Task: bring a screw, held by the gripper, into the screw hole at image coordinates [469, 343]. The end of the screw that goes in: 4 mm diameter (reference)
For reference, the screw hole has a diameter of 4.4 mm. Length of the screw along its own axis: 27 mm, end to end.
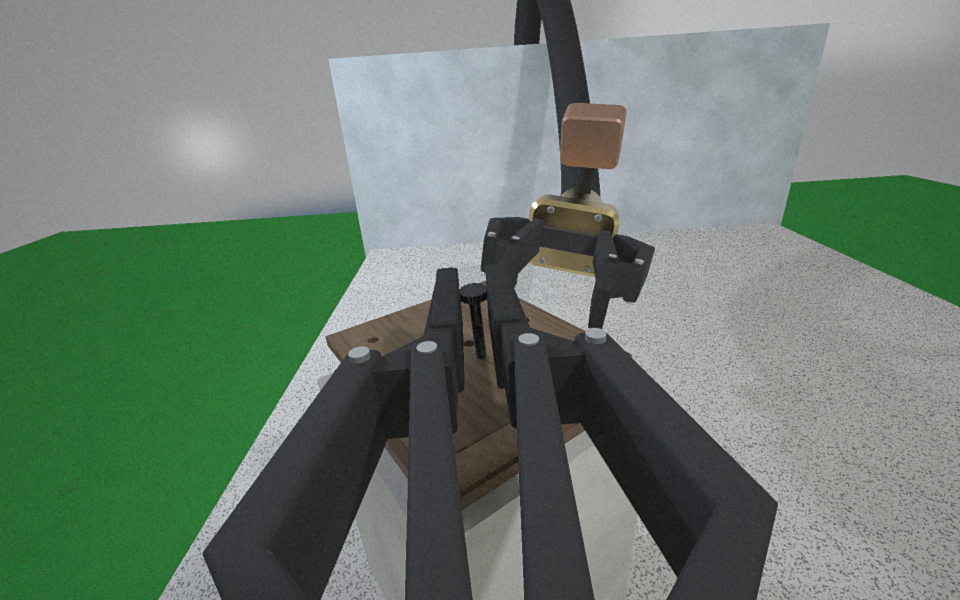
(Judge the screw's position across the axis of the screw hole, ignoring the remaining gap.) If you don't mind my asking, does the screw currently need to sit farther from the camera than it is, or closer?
farther
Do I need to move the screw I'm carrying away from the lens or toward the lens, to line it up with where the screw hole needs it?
I need to move it away from the lens.
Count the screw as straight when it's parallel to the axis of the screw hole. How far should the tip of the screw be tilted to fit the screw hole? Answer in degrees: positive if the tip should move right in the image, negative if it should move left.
-2°
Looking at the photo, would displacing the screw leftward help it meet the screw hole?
Yes
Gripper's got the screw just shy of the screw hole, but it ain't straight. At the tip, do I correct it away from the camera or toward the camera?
Toward
